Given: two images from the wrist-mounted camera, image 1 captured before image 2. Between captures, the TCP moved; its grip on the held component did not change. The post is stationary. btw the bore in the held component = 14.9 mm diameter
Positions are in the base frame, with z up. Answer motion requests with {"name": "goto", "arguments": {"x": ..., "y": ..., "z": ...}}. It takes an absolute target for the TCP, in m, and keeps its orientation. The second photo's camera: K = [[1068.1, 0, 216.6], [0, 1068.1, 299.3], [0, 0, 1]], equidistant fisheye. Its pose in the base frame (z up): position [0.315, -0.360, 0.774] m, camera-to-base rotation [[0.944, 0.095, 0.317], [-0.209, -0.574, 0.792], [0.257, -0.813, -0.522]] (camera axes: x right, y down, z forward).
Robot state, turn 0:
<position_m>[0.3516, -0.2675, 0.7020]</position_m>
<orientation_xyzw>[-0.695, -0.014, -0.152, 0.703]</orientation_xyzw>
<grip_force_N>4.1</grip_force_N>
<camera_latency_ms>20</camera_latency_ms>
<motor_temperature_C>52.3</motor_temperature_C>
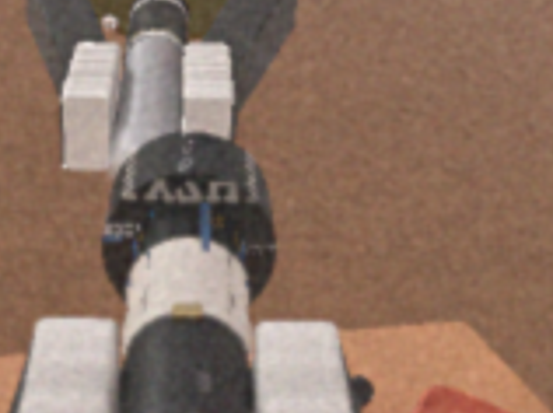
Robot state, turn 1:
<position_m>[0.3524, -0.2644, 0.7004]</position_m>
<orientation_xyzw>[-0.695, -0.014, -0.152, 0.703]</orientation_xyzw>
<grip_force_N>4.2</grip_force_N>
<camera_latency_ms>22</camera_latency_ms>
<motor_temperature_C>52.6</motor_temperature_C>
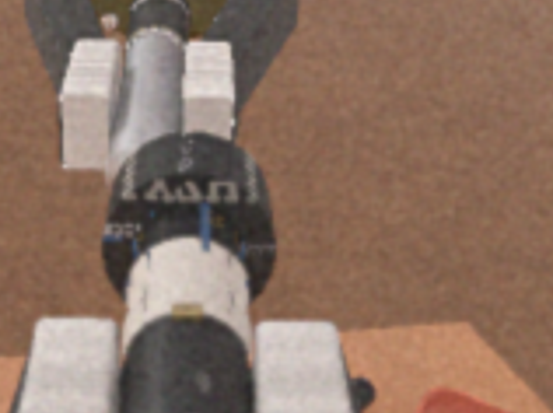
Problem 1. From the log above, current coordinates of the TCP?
[0.3524, -0.2644, 0.7004]
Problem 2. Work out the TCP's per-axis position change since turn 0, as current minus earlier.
[0.0008, 0.0031, -0.0016]
